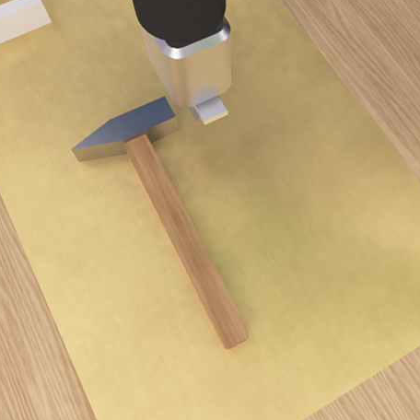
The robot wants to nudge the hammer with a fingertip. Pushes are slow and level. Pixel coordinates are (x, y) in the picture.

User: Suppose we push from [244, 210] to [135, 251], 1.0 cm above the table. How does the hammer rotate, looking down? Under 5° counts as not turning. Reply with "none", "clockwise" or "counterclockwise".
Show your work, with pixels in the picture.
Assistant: In the picture, it goes mostly left.
The center of mass is at [139, 142].
The push's line passes below the center of mass.
Pushing left, below the center of mass, turns it clockwise.
Answer: clockwise
